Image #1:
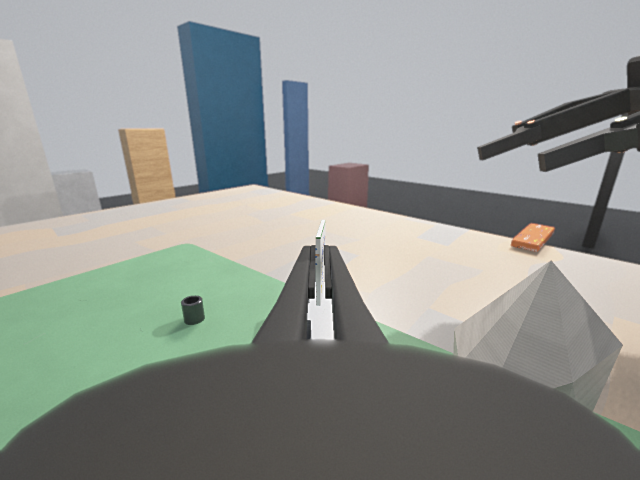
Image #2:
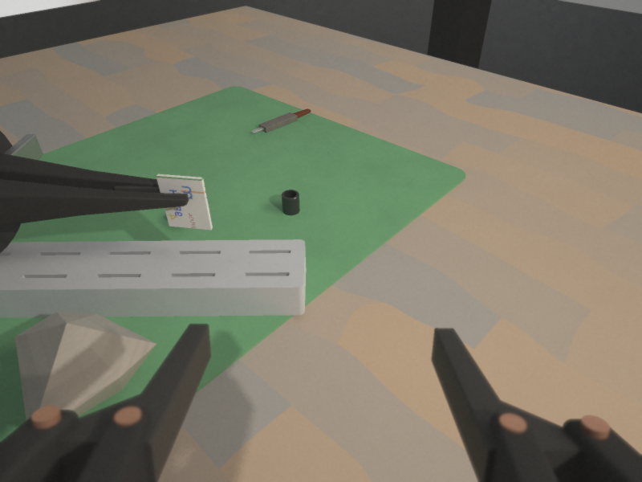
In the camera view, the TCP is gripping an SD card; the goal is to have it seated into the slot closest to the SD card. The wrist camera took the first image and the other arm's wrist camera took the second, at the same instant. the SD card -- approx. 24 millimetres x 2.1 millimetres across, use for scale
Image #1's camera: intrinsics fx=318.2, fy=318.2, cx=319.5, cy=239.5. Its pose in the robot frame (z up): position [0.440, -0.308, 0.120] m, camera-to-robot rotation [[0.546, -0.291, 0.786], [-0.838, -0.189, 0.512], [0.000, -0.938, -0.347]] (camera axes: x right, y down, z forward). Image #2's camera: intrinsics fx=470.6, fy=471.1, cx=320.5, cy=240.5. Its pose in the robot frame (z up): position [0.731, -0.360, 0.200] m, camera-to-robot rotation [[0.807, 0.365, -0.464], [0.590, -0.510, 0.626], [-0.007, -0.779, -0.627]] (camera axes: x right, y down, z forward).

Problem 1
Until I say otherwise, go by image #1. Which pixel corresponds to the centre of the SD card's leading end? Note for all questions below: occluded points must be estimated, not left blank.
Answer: [320, 292]

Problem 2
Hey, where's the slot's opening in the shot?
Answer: [308, 334]

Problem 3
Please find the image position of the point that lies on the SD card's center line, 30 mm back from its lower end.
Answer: [320, 232]

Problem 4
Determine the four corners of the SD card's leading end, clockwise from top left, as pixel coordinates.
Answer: [321, 280], [325, 280], [320, 306], [315, 305]

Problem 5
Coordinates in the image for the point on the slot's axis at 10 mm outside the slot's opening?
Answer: [308, 317]

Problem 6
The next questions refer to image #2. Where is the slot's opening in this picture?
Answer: [199, 252]

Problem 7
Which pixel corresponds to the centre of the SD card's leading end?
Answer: [190, 227]

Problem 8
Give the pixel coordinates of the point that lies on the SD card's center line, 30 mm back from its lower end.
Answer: [180, 180]

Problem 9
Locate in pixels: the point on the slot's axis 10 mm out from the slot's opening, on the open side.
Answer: [196, 239]

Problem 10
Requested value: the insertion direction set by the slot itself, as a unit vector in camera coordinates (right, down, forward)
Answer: [0.01, 0.78, 0.63]

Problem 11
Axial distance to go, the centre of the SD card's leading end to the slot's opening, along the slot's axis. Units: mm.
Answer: 23 mm

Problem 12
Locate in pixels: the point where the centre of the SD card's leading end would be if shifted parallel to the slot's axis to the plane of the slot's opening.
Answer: [198, 259]

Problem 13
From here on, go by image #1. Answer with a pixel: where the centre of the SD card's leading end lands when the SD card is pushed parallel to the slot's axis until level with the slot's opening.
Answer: [320, 333]

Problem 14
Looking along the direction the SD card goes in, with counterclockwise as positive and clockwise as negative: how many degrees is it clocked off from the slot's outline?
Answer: -9°

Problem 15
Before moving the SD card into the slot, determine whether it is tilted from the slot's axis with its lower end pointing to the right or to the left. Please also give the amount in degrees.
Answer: 0°

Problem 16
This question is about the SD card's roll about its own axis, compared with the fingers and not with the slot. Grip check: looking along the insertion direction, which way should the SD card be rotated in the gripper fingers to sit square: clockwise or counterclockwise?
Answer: Counterclockwise
